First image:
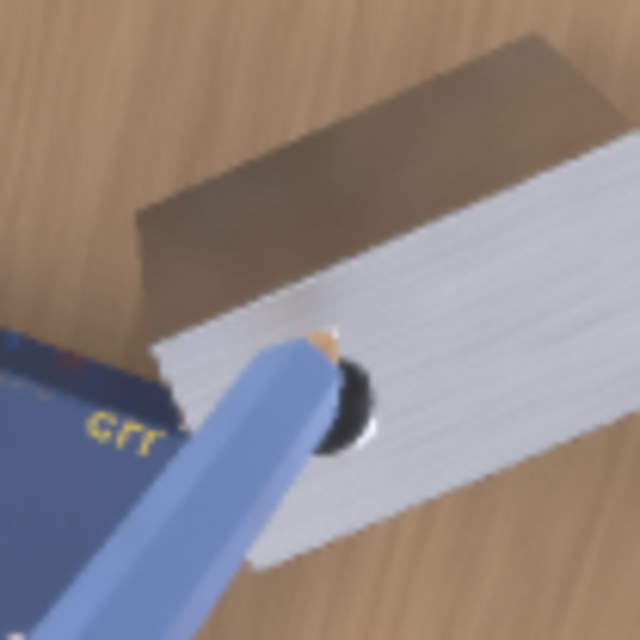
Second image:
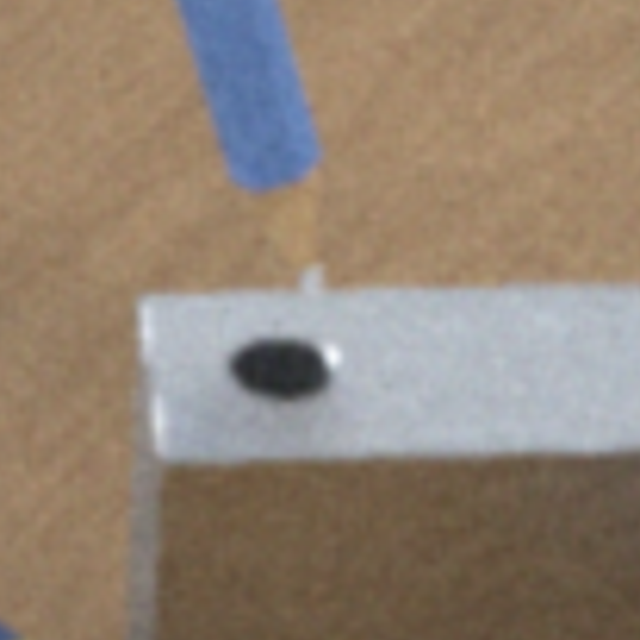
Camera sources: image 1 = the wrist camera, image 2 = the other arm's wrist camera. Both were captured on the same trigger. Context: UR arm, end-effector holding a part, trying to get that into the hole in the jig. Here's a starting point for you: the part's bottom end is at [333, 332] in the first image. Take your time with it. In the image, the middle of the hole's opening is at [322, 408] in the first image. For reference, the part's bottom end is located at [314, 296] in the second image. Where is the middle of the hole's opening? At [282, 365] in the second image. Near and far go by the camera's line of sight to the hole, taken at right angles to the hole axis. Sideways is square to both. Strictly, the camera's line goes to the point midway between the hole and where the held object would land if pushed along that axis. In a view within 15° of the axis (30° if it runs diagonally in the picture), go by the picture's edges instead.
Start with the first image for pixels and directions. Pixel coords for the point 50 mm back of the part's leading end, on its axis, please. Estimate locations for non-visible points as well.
[185, 540]
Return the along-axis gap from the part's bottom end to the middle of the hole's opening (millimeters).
2.6 mm
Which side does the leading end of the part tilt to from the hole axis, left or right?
Right
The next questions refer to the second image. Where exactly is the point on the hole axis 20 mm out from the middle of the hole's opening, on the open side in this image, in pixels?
[296, 193]
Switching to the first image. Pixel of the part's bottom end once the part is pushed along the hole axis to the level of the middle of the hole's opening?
[330, 323]
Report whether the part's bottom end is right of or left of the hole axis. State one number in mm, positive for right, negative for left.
3.2
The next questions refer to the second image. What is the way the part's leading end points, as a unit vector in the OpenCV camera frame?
[0.30, 0.83, 0.48]
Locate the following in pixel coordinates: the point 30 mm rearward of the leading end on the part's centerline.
[235, 28]
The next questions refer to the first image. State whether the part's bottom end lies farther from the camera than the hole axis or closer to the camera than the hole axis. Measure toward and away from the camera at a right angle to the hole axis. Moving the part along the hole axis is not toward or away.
Closer
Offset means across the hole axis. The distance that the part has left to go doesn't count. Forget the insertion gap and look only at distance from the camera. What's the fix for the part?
Move it away from the camera.
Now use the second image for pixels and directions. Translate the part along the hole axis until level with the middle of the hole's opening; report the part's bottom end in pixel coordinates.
[312, 317]
